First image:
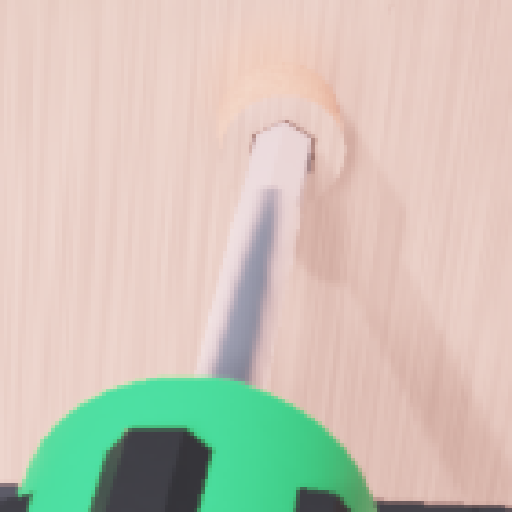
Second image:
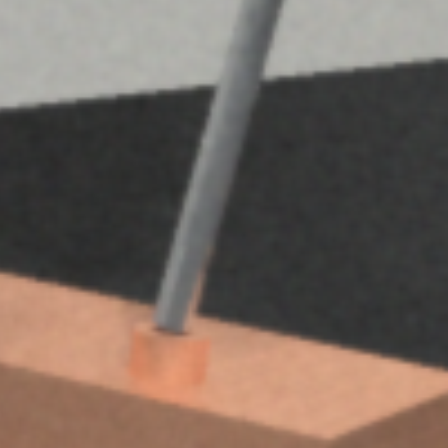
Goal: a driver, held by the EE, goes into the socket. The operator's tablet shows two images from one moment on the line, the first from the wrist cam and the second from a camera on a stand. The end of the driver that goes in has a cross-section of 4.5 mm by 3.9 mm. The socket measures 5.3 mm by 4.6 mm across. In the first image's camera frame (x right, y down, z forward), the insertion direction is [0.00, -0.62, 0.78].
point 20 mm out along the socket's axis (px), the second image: (192, 159)
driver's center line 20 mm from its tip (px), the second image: (217, 162)
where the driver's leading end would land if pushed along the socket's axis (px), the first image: (283, 146)
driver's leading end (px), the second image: (170, 327)
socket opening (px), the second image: (172, 330)

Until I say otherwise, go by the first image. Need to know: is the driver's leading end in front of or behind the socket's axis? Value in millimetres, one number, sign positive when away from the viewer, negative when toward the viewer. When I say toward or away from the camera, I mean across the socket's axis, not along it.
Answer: -0.5
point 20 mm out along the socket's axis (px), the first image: (297, 289)
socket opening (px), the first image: (282, 153)
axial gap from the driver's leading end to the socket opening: 0.4 mm
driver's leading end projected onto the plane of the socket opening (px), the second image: (170, 331)
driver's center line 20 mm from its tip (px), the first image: (251, 288)

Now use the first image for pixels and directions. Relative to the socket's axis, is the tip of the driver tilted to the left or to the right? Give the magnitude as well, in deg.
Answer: 9° right

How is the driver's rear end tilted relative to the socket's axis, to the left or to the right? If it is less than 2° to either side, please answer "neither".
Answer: left
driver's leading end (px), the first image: (283, 148)

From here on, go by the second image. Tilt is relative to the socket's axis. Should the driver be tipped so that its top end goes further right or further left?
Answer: left

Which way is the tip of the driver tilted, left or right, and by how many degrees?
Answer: Left, 9 degrees

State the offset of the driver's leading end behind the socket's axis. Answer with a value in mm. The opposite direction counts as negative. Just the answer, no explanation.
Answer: -0.5

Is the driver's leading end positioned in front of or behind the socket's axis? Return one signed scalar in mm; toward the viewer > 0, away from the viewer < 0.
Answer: 0.5
